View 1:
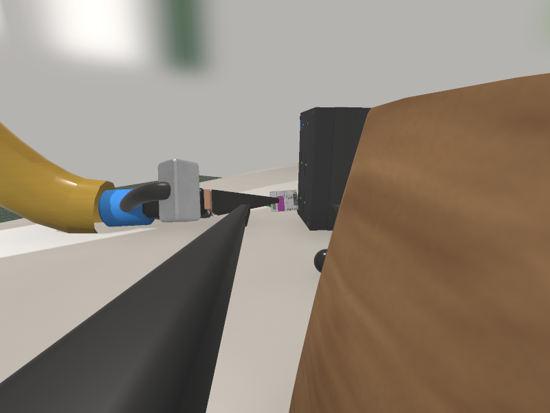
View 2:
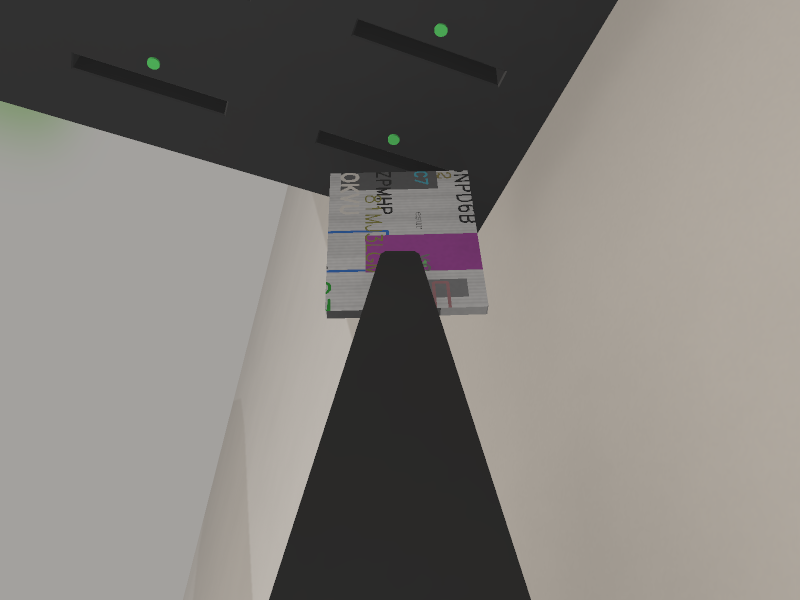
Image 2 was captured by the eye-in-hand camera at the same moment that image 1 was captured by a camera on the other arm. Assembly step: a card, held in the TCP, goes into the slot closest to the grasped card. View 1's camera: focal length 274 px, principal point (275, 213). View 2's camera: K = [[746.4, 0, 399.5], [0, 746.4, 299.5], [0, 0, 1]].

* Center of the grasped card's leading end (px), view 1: (297, 199)
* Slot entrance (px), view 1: (299, 197)
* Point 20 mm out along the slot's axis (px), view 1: (283, 197)
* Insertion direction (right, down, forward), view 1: [0.99, -0.02, 0.12]
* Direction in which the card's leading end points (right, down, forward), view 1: [0.99, -0.09, 0.12]
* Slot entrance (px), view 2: (385, 158)
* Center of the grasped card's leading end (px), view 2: (399, 175)
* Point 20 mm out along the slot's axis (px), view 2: (380, 235)
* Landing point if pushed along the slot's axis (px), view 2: (399, 166)
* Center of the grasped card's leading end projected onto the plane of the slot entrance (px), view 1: (299, 199)

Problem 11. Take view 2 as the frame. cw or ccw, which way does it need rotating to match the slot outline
cw

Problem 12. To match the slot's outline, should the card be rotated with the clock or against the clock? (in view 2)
with

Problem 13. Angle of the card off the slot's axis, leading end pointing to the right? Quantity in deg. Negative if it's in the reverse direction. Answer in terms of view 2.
-4

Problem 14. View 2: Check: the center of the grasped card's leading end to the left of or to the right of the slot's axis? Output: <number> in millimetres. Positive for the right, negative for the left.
2.6

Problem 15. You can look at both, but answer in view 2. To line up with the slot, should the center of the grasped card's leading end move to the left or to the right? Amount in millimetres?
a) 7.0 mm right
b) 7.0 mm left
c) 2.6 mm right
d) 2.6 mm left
d

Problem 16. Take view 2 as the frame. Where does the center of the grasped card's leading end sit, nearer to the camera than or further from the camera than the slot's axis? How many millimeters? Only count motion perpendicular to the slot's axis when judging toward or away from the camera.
Further, 1.7 mm

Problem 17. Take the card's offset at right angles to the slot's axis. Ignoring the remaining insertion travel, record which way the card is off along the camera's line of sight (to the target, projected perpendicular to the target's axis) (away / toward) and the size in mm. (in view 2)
Away, 1.7 mm

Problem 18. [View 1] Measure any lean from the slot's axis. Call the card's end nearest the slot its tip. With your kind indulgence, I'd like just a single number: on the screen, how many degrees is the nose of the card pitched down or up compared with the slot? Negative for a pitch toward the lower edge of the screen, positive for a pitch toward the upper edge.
+4°

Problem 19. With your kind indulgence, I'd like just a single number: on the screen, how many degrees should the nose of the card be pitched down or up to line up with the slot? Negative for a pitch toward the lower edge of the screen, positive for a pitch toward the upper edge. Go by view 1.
-4°
